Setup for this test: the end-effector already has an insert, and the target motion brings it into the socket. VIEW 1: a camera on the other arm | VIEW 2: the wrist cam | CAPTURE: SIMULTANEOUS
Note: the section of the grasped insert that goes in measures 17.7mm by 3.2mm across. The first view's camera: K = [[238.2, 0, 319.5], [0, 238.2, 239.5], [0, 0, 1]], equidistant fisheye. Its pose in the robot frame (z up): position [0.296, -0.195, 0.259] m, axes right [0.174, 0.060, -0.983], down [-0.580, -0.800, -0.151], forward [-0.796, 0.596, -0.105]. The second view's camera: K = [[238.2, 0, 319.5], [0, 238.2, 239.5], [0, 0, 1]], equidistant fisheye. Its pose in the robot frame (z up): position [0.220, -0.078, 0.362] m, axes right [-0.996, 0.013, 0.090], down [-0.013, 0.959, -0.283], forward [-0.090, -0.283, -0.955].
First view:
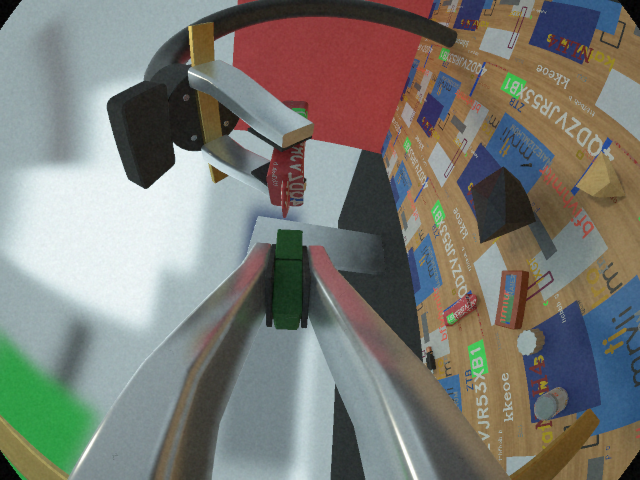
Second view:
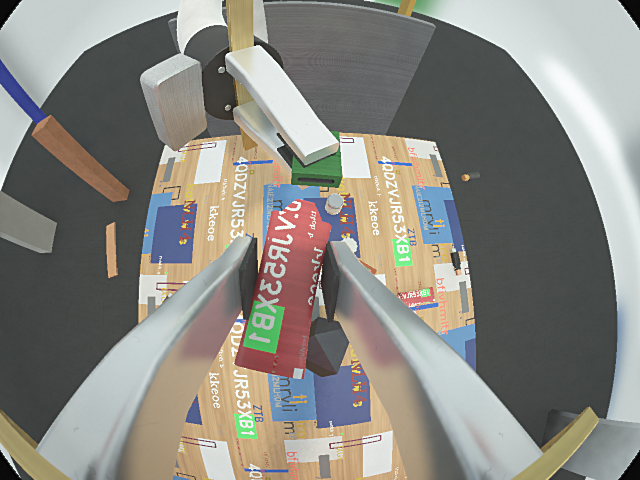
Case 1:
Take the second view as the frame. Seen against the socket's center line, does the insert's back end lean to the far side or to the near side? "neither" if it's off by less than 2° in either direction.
neither
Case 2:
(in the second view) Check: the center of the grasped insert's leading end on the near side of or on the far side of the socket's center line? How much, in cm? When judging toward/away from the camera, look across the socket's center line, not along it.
0.36 cm to the near side
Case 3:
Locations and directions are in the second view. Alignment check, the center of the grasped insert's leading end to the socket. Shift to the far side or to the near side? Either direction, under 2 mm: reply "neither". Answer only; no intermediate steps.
far side
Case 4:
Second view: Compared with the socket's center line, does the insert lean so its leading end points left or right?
right
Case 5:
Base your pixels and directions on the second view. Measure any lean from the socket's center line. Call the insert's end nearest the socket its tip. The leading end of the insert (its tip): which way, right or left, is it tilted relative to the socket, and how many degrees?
Right, 10°
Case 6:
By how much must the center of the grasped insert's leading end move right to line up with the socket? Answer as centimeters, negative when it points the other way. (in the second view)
0.48
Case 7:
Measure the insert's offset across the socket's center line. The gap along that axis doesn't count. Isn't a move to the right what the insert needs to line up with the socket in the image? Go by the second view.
Yes
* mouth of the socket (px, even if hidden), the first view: (289, 246)
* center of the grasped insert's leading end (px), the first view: (284, 213)
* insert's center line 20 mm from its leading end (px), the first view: (287, 178)
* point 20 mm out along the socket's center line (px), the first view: (291, 211)
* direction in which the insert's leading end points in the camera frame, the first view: [0.00, 0.91, -0.42]
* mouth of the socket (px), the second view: (316, 180)
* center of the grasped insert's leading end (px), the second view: (305, 201)
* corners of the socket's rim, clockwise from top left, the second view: (298, 177), (334, 179), (333, 184), (297, 181)
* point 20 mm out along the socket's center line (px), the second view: (316, 216)
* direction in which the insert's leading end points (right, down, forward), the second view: [0.17, -0.91, 0.38]
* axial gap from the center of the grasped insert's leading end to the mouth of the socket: 1.44 cm
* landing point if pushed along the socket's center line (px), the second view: (306, 175)
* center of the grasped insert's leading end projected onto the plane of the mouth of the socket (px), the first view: (281, 239)
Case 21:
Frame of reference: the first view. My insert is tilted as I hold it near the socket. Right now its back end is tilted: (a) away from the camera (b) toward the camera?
b
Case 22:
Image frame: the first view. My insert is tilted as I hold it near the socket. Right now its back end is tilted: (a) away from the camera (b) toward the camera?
b
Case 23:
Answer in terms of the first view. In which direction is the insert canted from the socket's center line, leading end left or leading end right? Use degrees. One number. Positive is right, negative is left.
0
